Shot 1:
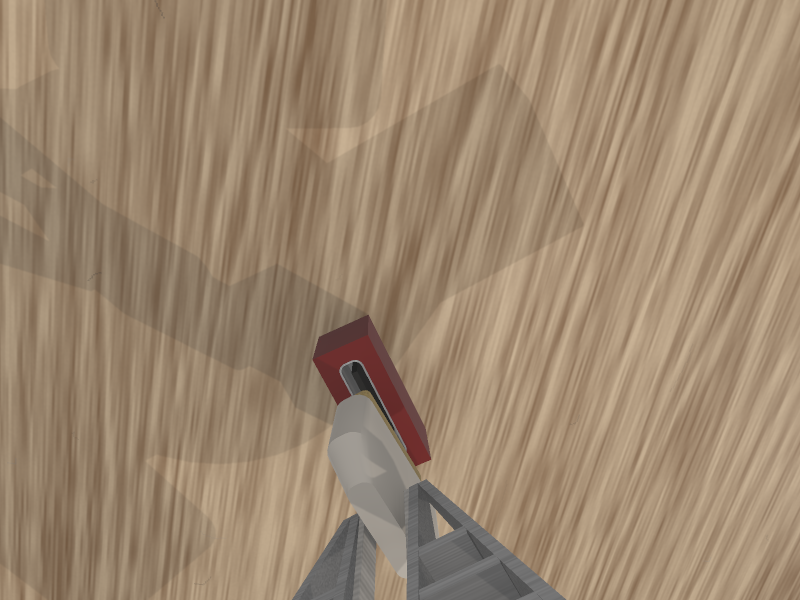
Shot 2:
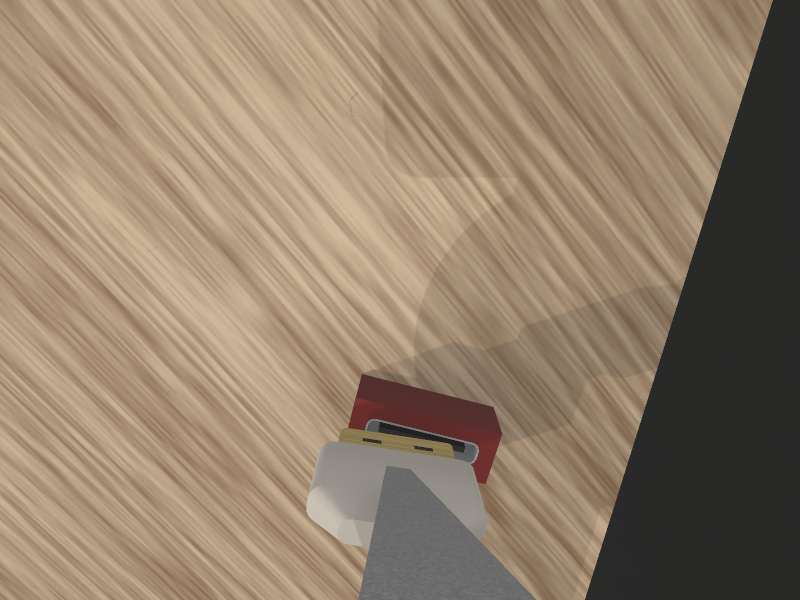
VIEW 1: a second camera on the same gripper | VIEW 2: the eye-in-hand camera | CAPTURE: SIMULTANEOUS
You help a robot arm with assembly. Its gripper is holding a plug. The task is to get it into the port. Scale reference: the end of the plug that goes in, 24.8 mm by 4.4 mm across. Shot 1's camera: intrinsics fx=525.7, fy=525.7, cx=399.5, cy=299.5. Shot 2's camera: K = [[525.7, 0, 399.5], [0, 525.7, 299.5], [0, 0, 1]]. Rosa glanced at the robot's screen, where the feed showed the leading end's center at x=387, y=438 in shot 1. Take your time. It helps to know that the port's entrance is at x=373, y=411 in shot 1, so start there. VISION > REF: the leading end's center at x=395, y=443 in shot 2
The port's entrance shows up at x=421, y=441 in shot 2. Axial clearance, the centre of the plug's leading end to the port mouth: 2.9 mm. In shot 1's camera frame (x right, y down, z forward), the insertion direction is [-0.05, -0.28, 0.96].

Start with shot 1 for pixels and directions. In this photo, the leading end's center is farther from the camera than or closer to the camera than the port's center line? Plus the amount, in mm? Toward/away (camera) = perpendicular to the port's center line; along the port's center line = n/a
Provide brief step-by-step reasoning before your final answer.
Shot 1: leading end at x=387, y=438, port at x=373, y=411
Shot 2: leading end at x=395, y=443, port at x=421, y=441
Let g be the gap along the axis, d the offset away from shot 1's camera, and s the offset to the right in shot 1
s ≈ 2.8 mm
In shot 1 it looks 5.8 mm out along the axis: 0.47 g + 0.88 d - 0.02 s = 5.8
In shot 2 it looks 0.4 mm out along the axis: 0.48 g - 0.56 d + 0.67 s = 0.4
Solving: g = 2.9 mm, d = 5.1 mm
So: 5.1 mm farther
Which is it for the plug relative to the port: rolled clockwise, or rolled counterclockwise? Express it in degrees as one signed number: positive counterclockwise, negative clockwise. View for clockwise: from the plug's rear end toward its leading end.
+4
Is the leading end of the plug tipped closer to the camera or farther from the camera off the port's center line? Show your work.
If it were straight, the plug would be seen about 31° from end-on
It's seen about 29° from end-on
Its rear end leans 31 - 29 = 2° closer to the camera, so its leading end points farther from the camera
So: farther
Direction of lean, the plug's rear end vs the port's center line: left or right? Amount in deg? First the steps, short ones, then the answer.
Leading end at x=387, y=438
30 mm back along its center line: x=386, y=530
If it were straight, that would be at x=391, y=537
The difference has a component of 5.0 px left
At about 6.17 px/mm, that's 5.0 / 6.17 = 0.8 mm
Its rear end leans asin(0.8 / 30) = 2° that way, so its leading end points right
So: 2 degrees left
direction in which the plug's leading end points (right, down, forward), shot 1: [-0.02, -0.24, 0.97]
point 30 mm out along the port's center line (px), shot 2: x=423, y=530
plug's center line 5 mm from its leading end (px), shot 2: x=396, y=456
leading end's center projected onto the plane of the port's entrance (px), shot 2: x=396, y=437
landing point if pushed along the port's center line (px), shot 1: x=386, y=431
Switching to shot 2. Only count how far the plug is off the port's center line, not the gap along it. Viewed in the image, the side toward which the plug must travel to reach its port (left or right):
Right
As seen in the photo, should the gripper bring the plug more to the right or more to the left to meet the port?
It should bring it more to the right.
